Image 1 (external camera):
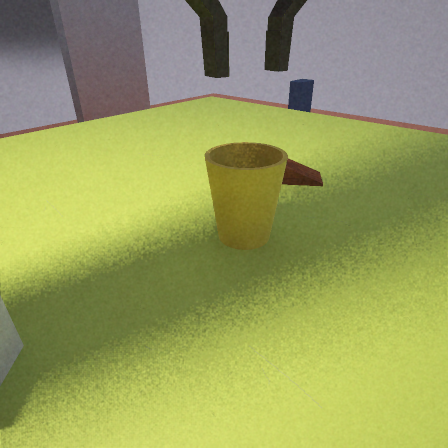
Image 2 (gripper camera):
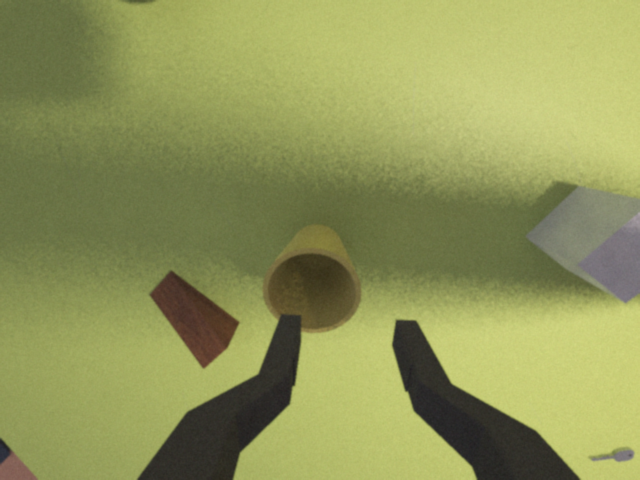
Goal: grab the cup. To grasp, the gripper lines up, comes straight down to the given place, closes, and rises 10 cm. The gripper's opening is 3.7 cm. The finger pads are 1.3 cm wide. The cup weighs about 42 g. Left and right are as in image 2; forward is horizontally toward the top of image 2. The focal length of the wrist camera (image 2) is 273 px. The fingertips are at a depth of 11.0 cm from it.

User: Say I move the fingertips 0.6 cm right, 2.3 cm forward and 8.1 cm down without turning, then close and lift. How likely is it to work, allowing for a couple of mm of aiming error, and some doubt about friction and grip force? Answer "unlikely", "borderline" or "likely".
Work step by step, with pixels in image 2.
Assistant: Open fingertips: (321, 216) and (379, 218)
Their height above the table: 5.3 cm
Way in: clear.
Between the pads: nothing. They close 0.8 cm to the side of it.
Answer: unlikely
